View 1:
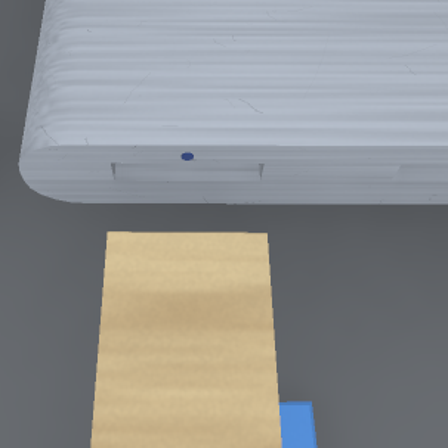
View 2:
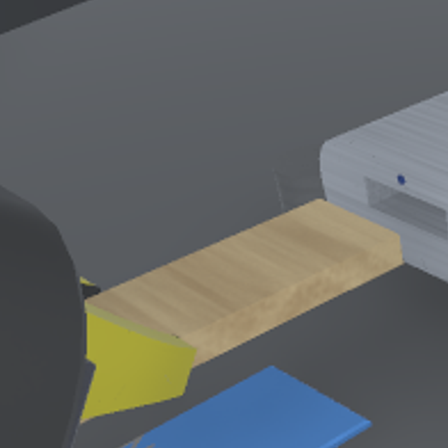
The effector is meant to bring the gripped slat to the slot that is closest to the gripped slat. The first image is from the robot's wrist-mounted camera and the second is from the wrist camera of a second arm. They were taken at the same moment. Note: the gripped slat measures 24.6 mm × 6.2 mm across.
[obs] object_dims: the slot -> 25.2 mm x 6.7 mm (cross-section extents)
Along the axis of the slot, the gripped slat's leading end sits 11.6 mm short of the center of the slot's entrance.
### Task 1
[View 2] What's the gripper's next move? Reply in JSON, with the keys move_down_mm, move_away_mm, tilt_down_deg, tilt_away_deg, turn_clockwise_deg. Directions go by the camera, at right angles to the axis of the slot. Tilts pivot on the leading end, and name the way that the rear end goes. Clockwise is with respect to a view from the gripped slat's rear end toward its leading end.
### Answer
{"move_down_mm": -0.1, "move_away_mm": -0.1, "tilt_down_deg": 0, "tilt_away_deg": 0, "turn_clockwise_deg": 0}
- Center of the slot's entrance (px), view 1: (187, 172)
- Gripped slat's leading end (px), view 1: (187, 238)
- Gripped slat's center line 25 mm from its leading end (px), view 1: (186, 414)
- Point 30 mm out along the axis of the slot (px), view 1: (187, 362)
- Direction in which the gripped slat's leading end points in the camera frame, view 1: [0.01, -0.84, 0.55]
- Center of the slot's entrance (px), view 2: (406, 208)
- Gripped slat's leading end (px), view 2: (361, 229)
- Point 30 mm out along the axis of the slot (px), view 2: (284, 265)
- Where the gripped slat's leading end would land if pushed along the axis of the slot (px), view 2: (406, 208)
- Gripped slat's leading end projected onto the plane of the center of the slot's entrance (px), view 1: (187, 172)
